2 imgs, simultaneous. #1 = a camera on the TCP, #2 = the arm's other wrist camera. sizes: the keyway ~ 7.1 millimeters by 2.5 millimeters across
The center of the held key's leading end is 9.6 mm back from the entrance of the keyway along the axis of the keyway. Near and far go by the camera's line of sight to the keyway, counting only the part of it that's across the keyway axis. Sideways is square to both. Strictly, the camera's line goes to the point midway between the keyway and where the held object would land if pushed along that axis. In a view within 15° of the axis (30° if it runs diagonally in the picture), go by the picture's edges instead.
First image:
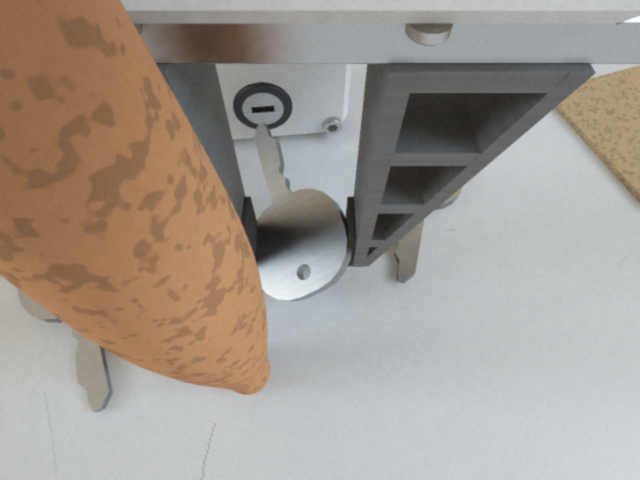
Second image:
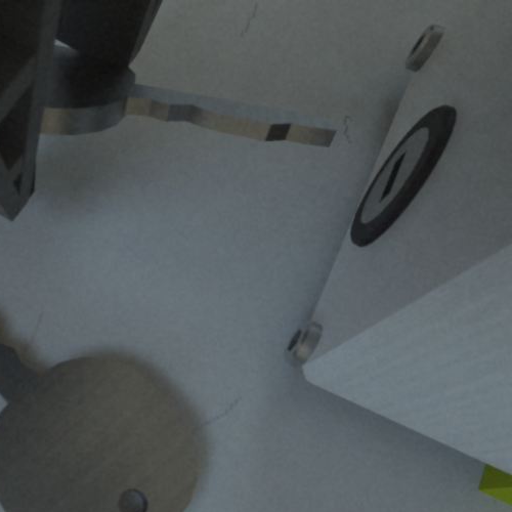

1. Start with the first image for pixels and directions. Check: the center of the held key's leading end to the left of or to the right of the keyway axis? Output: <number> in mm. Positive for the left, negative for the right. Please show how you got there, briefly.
Tip at (262, 125), keyway at (263, 109)
Gap along the axis ≈ 9.6 mm
Pushed straight in, it lands at (261, 103)
Its miss has a component of 1.4 px to the left
Scale that way ≈ 3.24 px/mm
Offset = 1.4 / 3.24 = 0.4 mm
Final answer: 0.4

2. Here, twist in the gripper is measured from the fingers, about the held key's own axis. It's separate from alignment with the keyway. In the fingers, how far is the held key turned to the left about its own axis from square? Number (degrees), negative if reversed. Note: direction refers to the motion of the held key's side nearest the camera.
29

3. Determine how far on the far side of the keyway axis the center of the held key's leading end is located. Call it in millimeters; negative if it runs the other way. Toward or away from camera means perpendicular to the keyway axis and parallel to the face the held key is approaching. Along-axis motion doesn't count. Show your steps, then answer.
The first image: tip at (262, 125), keyway at (263, 109)
The second image: tip at (332, 136), keyway at (392, 177)
Let g be the gap along the axis, d the offset away from the first image's camera, and s the offset to the right in the first image
s ≈ -0.4 mm
In the first image it looks 4.6 mm out along the axis: 0.67 g + 0.74 d = 4.6
In the second image it looks 8.9 mm out along the axis: 0.97 g + 0.18 d - 0.14 s = 8.9
Solving: g = 9.6 mm, d = -2.5 mm
Final answer: -2.5

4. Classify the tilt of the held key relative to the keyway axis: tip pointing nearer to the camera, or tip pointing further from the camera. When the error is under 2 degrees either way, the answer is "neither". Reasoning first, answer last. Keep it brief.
If it were straight, the held key would be seen about 45° from end-on
It's seen about 48° from end-on
Its rear end leans 48 - 45 = 3° further from the camera, so its tip points nearer to the camera
Final answer: nearer

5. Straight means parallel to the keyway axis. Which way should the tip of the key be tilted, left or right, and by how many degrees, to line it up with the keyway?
Right, 11 degrees

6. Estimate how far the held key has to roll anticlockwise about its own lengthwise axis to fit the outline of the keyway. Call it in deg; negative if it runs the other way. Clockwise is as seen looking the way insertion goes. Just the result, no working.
-30

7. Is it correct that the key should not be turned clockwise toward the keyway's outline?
No
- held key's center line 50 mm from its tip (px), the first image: (308, 278)
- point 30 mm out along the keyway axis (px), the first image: (267, 186)
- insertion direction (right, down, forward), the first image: [-0.11, -0.87, 0.48]
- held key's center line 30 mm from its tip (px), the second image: (106, 95)
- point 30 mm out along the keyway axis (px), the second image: (180, 94)
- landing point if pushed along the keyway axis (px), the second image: (405, 164)

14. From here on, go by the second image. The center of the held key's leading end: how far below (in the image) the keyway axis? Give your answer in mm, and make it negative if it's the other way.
-1.9
